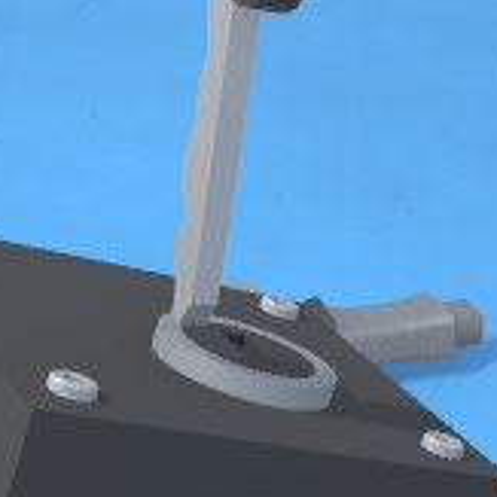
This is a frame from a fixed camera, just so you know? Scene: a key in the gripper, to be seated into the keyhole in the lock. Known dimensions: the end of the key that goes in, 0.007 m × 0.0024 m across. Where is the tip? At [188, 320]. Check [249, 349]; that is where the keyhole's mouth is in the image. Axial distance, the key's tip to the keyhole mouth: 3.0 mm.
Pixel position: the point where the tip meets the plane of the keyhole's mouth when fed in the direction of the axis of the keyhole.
[178, 350]
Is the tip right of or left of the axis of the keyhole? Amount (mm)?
Left, 6.0 mm
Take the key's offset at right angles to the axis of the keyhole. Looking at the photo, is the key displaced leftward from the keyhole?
Yes
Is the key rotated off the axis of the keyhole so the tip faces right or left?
Right
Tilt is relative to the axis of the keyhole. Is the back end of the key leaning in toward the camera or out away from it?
toward
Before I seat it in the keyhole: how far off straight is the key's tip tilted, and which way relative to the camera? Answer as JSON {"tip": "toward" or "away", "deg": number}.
{"tip": "away", "deg": 6}
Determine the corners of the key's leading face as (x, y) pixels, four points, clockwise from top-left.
[171, 314], [197, 316], [204, 325], [178, 323]
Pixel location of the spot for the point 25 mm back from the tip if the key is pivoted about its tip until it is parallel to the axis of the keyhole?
[267, 62]
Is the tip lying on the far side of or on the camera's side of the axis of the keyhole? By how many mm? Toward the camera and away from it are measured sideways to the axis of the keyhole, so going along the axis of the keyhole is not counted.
Camera's side, 8.3 mm
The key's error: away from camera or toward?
Toward the camera.
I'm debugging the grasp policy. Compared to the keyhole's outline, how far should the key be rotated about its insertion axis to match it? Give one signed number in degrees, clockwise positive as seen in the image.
-7°
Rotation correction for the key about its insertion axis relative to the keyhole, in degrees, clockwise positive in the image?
-7
